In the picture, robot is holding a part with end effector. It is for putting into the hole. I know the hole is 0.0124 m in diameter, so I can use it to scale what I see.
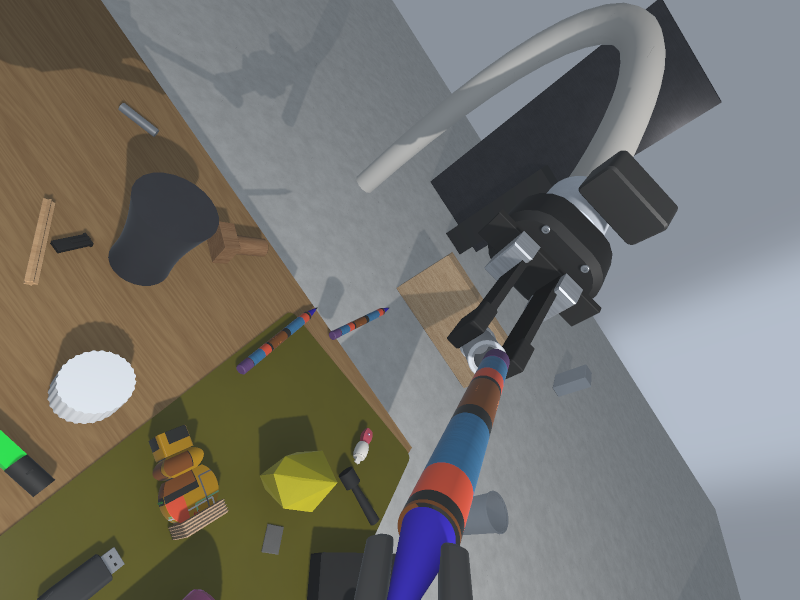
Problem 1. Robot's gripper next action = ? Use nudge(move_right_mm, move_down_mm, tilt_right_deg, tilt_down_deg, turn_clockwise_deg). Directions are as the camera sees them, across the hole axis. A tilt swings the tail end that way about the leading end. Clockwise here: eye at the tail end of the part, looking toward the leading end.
nudge(-3.6, 0.6, 15, -2, 0)

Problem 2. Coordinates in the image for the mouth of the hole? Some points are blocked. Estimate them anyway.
(487, 359)

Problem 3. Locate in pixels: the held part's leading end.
(496, 360)

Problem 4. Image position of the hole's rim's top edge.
(487, 346)

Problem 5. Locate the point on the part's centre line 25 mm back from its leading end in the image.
(490, 376)

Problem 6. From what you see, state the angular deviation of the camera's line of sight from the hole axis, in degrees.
15.4

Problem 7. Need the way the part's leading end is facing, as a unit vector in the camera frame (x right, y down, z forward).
[0.34, -0.12, 0.93]

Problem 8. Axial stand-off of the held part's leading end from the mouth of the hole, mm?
4.8 mm

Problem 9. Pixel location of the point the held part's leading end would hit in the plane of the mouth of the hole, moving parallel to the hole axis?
(495, 358)
